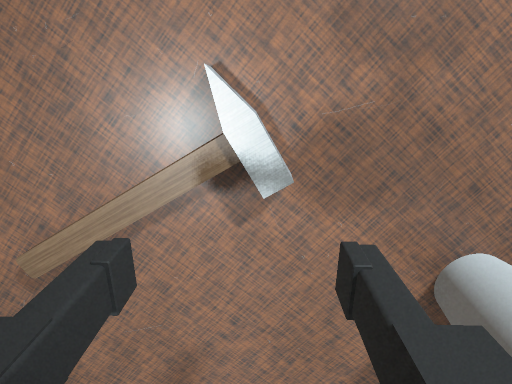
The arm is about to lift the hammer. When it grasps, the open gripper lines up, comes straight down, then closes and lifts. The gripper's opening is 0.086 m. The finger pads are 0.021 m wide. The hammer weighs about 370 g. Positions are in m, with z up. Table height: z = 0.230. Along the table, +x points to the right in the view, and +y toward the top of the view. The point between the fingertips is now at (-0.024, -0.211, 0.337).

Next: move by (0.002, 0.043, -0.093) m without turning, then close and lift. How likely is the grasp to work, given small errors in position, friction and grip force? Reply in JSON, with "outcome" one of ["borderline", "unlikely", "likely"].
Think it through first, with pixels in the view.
Open fingertips: (185, 132) and (312, 133)
Their height above the table: 0.015 m
Way in: clear.
The fingers overlap it by 0.009 m from their tips.
Width at the pads: 0.046 m
Once gripped, the pads press on it about 10° from head-on.
Weight: about 370 g
Center of mass: (234, 149), 0.012 m horizontally from the middle of where it's gripped
The pads can hold that.
Answer: {"outcome": "likely"}
